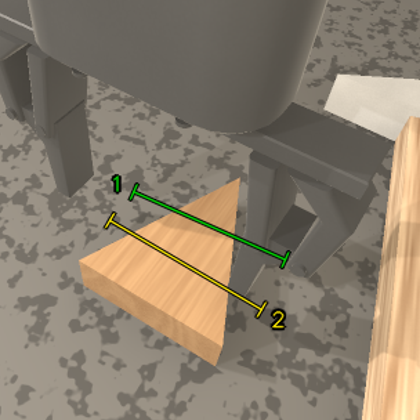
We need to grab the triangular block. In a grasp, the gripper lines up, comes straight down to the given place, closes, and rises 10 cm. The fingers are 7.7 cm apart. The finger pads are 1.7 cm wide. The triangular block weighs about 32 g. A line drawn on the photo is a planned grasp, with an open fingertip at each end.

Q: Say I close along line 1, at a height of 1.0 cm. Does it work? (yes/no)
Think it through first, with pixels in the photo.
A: Open fingertips: [133, 191] and [285, 259]
Way in: clear.
The fingers overlap it by 1.0 cm from their tips.
Width at the pads: 2.7 cm
Once gripped, the pads press on it about 25° from head-on.
Weight: about 32 g
Center of mass: [180, 267], 2.6 cm horizontally from the middle of where it's gripped
The pads can hold that.
Answer: yes
